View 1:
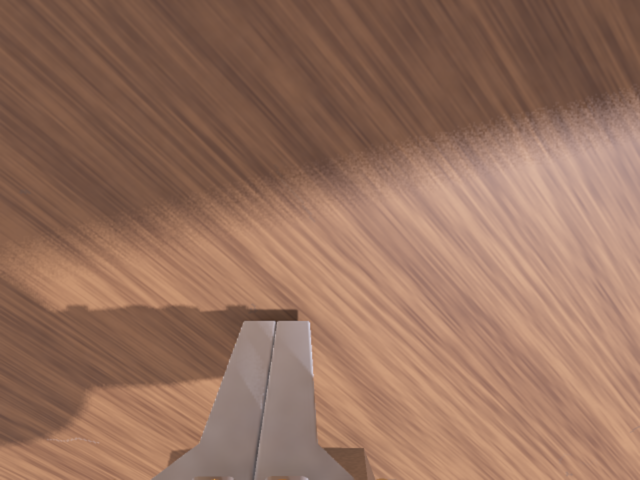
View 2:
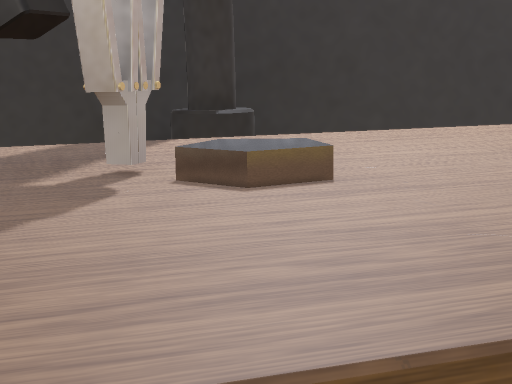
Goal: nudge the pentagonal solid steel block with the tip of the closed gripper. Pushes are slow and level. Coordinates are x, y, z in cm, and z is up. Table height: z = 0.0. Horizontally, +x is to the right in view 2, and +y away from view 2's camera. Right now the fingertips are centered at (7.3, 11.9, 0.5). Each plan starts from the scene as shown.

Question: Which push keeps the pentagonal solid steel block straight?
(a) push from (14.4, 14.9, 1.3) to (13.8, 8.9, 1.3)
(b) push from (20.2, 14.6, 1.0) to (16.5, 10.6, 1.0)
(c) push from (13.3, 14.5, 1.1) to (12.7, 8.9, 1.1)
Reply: (b)

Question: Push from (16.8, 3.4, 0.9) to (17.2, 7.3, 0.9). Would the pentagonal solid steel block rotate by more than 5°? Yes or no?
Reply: Yes

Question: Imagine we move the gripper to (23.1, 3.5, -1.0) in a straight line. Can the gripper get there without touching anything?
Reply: No

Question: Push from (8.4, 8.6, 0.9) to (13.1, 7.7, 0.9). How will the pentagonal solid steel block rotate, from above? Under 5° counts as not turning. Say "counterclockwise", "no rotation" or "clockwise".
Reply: counterclockwise

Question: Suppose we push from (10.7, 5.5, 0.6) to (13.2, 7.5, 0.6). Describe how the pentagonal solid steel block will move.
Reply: It slides along with almost no turn.

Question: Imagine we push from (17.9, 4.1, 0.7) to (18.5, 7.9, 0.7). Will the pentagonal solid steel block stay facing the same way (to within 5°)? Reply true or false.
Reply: false

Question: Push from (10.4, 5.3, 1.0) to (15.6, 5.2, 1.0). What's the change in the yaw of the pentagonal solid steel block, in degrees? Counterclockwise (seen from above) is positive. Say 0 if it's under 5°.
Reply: 29

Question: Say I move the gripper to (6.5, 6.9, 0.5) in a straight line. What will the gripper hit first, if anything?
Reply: Nothing

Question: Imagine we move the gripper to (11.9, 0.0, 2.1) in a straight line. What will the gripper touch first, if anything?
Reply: Nothing

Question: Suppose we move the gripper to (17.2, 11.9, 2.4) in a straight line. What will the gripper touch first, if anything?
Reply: The pentagonal solid steel block

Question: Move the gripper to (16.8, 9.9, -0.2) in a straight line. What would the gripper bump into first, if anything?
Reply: The pentagonal solid steel block
